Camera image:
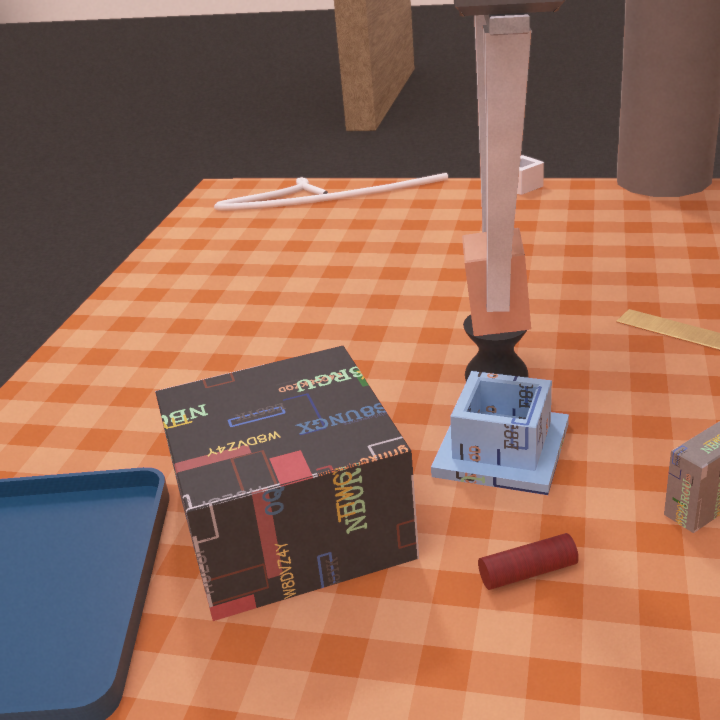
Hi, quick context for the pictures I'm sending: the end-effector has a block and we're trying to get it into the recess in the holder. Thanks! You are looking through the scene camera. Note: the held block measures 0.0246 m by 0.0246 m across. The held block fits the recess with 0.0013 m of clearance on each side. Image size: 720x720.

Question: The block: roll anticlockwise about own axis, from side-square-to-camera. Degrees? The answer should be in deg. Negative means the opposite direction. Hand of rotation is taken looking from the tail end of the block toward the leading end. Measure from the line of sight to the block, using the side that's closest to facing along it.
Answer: +1

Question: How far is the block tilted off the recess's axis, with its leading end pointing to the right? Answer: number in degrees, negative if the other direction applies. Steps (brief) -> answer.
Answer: Leading end at [500, 318]
10 mm back along its center line: [498, 299]
If it were straight, that would be at [500, 298]
The difference has a component of 1.9 px to the left
At about 2.33 px/mm, that's 1.9 / 2.33 = 0.8 mm
Its tail end leans asin(0.8 / 10) = 5° that way, so its leading end points to the right
Final answer: +5

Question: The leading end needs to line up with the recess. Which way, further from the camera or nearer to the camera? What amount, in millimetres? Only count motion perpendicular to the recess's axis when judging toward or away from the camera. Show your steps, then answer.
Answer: Leading end at [500, 318], recess at [502, 397]
Gap along the axis ≈ 41.9 mm
Pushed straight in, it lands at [501, 397]
Its miss has a component of 0.1 px further from the camera
Scale that way ≈ 1.22 px/mm
Offset = 0.1 / 1.22 = 0.1 mm
Final answer: Nearer, 0.1 mm

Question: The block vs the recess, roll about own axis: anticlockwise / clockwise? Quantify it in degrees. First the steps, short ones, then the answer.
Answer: Across its leading end, its midline runs from [474, 321] to [527, 315]
Matched to the recess, that would run from [474, 317] to [526, 319]
So it's rolled about 17° anticlockwise
Final answer: Anticlockwise, 17°
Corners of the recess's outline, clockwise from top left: [480, 378], [536, 385], [525, 418], [466, 410]
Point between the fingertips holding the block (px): [495, 292]
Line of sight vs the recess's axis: 56°
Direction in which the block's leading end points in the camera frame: [0.17, 0.82, 0.55]
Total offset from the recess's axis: 0.5 mm
